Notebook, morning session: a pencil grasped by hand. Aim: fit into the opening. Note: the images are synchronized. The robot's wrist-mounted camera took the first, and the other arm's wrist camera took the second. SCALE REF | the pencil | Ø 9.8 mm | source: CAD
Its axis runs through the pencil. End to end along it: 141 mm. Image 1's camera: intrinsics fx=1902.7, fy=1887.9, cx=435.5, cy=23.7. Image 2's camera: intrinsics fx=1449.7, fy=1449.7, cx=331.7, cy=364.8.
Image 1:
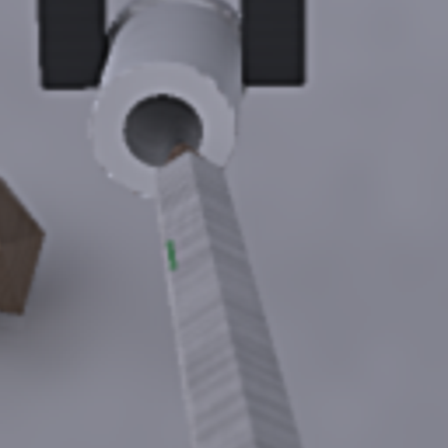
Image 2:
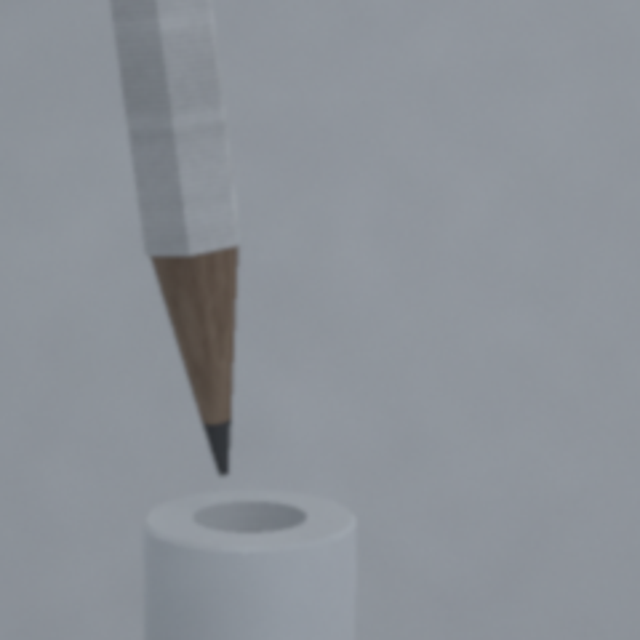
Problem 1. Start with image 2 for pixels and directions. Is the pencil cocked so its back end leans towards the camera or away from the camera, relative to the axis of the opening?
Towards

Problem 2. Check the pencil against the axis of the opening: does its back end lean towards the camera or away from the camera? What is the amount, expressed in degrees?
Towards, 4.9°

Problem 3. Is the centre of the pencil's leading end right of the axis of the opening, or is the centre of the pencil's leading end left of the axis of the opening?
Left

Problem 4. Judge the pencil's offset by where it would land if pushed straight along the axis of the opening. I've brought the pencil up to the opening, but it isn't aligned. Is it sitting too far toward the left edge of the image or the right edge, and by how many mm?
The left edge, 2.6 mm

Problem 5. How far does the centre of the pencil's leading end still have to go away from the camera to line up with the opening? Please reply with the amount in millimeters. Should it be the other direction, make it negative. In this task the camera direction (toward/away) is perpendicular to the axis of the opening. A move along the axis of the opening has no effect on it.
-0.4

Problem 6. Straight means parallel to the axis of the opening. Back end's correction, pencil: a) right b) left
a

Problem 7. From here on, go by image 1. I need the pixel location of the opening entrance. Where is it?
(163, 131)

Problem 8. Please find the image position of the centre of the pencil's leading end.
(179, 143)

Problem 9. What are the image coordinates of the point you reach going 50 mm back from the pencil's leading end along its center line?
(203, 255)

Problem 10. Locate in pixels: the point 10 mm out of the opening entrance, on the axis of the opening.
(158, 156)

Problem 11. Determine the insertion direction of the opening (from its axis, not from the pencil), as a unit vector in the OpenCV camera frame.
[-0.07, -0.29, 0.96]

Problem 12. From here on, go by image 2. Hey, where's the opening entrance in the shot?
(250, 516)

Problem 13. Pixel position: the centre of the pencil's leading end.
(223, 474)

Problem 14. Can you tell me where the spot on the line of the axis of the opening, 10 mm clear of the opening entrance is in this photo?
(250, 415)

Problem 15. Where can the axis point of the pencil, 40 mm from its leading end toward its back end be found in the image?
(168, 53)

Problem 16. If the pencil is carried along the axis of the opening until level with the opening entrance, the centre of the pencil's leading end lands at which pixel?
(223, 515)

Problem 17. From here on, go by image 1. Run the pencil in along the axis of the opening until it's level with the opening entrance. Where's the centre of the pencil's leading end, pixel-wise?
(181, 133)
